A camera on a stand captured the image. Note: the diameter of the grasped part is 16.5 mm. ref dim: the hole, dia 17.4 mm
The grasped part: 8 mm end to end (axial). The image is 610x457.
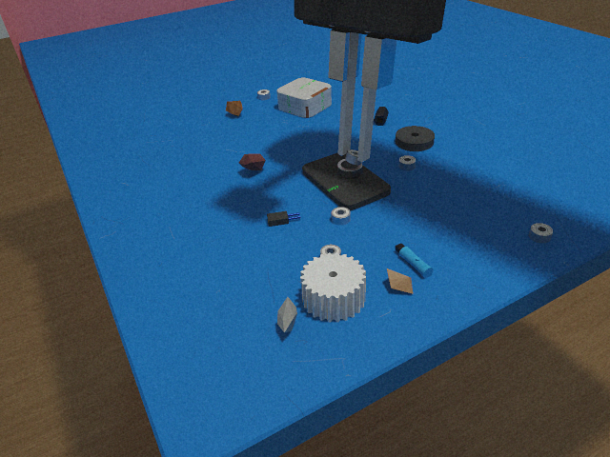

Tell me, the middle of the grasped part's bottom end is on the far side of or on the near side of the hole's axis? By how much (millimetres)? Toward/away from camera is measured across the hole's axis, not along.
Near side, 2 mm

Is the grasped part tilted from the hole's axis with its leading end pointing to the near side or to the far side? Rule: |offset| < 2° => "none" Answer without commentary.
Near side

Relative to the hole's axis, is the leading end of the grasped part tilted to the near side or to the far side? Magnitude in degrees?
Near side, 8.0°

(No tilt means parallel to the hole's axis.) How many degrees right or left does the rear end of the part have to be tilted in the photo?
18.3° left.

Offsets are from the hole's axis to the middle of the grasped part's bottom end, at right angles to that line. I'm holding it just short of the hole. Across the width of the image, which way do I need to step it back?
To the left.

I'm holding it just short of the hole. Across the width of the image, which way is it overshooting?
To the right.
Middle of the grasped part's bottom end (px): (353, 160)
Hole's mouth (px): (350, 164)
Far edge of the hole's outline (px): (350, 159)
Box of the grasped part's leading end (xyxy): [344, 156, 361, 165]
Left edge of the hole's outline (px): (340, 164)
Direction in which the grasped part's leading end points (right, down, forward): [-0.26, 0.82, 0.50]
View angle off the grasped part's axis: 68.8°
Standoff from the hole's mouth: 5 mm
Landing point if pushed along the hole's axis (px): (353, 165)
